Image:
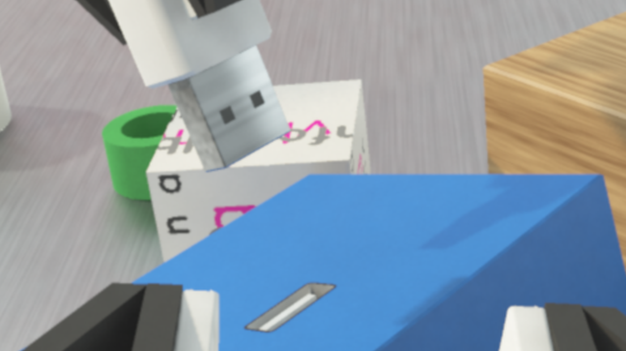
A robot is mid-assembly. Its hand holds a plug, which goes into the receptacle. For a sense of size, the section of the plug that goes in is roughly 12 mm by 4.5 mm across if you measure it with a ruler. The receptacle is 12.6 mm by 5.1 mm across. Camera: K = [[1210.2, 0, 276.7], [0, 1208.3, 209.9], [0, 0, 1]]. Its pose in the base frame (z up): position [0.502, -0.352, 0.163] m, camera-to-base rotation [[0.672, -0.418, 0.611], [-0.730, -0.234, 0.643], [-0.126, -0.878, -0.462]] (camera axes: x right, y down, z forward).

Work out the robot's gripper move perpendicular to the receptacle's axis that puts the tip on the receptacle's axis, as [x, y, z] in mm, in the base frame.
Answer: [-1.1, 0.3, -0.1]
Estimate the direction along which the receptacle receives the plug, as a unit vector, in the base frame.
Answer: [0.00, -0.23, -0.97]
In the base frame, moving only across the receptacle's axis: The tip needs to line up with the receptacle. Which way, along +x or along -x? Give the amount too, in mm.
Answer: -x, 1.1 mm
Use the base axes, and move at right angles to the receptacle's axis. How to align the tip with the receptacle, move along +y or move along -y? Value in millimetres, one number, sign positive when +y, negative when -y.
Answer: 0.3
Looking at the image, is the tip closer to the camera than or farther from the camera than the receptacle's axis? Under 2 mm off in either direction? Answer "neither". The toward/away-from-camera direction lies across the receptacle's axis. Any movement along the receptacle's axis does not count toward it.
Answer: neither
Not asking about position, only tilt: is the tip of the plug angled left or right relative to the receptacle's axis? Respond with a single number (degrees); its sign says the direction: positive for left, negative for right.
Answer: -5
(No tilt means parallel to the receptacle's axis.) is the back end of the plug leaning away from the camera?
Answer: yes
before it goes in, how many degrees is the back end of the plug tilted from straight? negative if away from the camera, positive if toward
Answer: -6°
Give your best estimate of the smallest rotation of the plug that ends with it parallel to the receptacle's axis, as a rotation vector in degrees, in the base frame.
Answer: [7, 0, 0]
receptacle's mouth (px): (290, 306)
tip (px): (248, 151)
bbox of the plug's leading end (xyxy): [204, 131, 292, 173]
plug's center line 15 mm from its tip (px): (202, 40)
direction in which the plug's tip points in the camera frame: [0.38, 0.90, 0.21]
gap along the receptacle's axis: 21.4 mm
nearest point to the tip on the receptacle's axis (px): (241, 155)
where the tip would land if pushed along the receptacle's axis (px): (298, 303)
